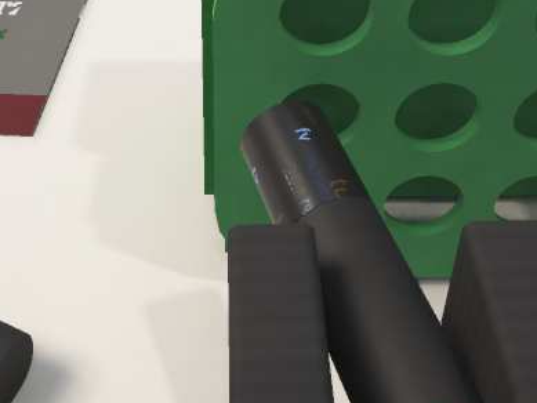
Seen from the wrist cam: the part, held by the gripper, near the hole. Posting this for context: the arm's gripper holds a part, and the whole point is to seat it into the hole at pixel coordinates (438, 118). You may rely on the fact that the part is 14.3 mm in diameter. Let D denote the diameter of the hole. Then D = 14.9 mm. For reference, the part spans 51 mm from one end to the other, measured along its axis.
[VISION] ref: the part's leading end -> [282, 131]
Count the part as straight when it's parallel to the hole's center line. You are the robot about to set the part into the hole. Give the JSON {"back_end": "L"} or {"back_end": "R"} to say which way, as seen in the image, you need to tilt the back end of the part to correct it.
{"back_end": "L"}

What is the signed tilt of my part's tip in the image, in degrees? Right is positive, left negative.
-14°

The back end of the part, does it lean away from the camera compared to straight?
Yes

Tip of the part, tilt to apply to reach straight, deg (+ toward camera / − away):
-13°

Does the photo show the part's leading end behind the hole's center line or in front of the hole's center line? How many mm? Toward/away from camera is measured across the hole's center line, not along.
in front, 13 mm

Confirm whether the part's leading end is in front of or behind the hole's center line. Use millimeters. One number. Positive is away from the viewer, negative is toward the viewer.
-13

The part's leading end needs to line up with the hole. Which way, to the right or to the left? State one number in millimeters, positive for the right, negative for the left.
25

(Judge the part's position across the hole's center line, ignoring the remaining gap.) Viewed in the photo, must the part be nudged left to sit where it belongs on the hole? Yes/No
No

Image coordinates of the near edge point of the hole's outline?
[432, 84]

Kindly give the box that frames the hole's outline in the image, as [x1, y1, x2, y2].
[394, 83, 481, 151]

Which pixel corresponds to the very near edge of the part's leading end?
[275, 102]

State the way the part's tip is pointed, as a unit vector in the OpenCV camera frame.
[-0.31, -0.61, 0.73]

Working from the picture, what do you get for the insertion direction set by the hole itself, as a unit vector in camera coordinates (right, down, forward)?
[-0.01, -0.52, 0.86]

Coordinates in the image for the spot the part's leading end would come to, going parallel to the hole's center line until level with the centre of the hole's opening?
[278, 91]

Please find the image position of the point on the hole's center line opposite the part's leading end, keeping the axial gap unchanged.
[452, 159]

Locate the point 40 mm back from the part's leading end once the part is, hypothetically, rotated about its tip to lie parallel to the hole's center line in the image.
[304, 349]
